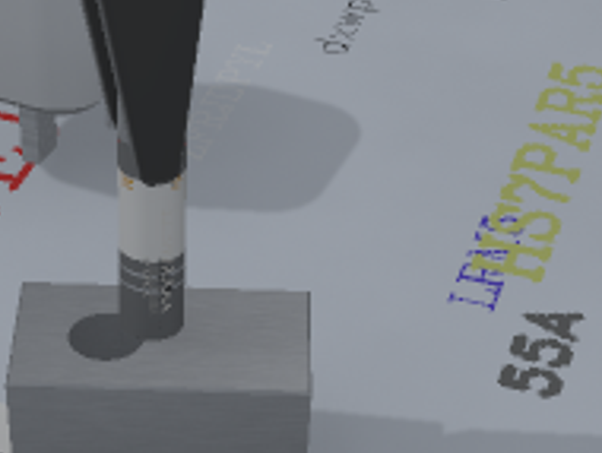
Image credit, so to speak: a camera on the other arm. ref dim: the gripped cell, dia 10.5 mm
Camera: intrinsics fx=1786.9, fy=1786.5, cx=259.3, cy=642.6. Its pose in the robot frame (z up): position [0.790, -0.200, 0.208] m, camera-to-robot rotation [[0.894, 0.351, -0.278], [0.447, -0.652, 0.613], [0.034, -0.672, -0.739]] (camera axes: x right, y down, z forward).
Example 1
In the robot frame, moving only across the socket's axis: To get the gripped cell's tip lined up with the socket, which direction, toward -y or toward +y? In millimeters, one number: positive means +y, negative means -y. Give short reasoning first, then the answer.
Move to the right ≈ -7.4 mm, along [0.86, 0.50, 0.00]
Move further from the camera ≈ -2.4 mm, along [-0.50, 0.86, 0.00]
y: -7.4 × 0.5 + -2.4 × 0.86 = -5.8 mm
Answer: -5.8
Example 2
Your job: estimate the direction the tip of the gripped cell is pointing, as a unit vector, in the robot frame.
[0.02, -0.07, -1.00]
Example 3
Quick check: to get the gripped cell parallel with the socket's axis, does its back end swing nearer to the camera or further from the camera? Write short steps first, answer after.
If it were straight, the gripped cell would be seen about 52° from end-on
It's seen about 57° from end-on
Its back end leans 57 - 52 = 5° further from the camera, so its tip points nearer to the camera
Answer: Nearer
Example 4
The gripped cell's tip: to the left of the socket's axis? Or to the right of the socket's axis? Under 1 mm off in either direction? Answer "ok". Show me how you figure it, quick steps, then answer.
Tip at (151, 324), socket at (106, 336)
Gap along the axis ≈ 0.5 mm
Pushed straight in, it lands at (151, 326)
Its miss has a component of 45.8 px to the right
Scale that way ≈ 6.15 px/mm
Offset = 45.8 / 6.15 = 7.4 mm
Answer: Right
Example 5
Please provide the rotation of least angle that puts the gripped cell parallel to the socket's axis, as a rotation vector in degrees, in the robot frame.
[4, 1, 0]
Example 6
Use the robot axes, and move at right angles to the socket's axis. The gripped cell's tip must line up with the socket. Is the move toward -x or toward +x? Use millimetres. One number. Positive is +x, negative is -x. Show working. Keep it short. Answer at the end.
Move to the right ≈ -7.4 mm, along [0.86, 0.50, 0.00]
Move further from the camera ≈ -2.4 mm, along [-0.50, 0.86, 0.00]
x: -7.4 × 0.86 + -2.4 × -0.5 = -5.2 mm
Answer: -5.2
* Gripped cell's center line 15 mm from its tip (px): (151, 243)
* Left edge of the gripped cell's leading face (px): (120, 324)
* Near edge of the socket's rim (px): (106, 360)
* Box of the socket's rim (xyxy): [68, 313, 144, 360]
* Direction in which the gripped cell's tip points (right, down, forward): [-0.04, 0.73, 0.69]
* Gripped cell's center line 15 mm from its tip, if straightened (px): (150, 247)
